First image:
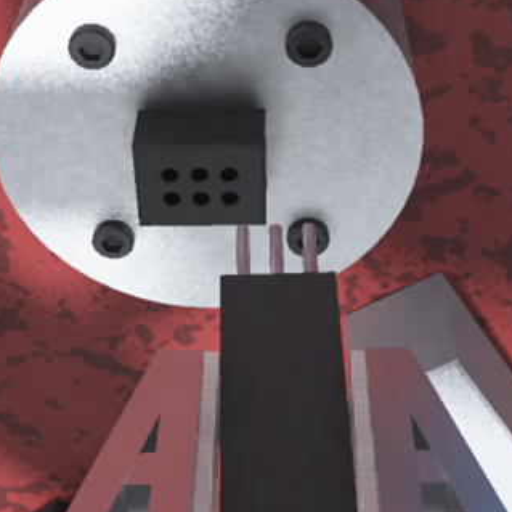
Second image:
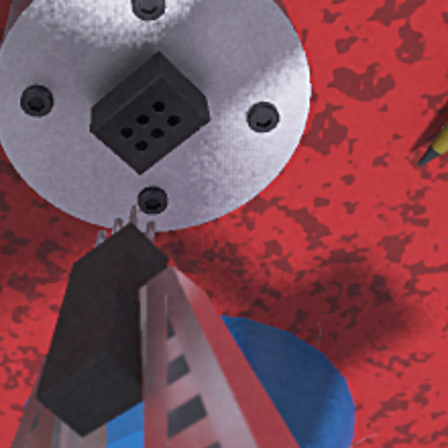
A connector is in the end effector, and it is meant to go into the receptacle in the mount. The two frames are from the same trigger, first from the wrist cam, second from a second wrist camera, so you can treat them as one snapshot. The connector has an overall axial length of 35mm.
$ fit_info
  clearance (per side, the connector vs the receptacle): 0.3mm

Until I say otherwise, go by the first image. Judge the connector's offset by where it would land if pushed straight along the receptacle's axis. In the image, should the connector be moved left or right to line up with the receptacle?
Left

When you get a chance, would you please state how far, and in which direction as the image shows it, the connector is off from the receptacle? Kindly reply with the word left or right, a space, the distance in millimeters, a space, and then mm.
right 8.8 mm

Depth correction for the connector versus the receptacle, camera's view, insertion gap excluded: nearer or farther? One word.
farther

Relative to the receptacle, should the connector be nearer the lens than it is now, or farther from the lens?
Farther

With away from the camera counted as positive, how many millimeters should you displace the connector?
4.4 mm

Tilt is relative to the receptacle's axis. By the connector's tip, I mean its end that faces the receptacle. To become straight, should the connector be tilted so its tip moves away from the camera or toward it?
It should be tilted so its tip moves away from the camera.

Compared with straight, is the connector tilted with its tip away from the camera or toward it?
It's tilted with its tip toward the camera.

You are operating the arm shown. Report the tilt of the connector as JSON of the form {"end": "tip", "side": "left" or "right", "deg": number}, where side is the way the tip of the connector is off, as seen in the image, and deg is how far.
{"end": "tip", "side": "left", "deg": 2}

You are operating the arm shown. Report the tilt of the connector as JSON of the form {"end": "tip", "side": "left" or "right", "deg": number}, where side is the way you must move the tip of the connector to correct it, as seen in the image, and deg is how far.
{"end": "tip", "side": "right", "deg": 2}
